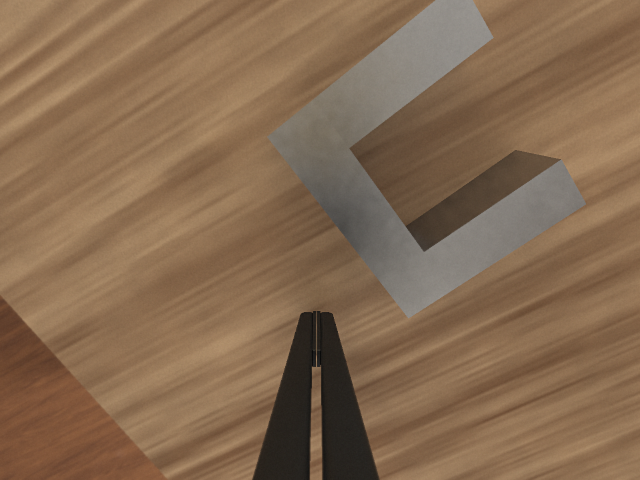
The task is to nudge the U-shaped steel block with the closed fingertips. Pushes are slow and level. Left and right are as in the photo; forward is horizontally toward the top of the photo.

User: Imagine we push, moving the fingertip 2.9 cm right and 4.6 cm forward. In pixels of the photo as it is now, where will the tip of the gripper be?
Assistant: (396, 204)

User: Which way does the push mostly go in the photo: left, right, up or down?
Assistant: up

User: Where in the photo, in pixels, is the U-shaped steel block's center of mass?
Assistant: (405, 175)

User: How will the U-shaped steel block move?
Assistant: It slides, and turns counterclockwise by about 15° (seen from above).

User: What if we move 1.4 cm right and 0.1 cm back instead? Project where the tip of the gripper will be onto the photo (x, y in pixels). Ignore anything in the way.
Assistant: (351, 321)
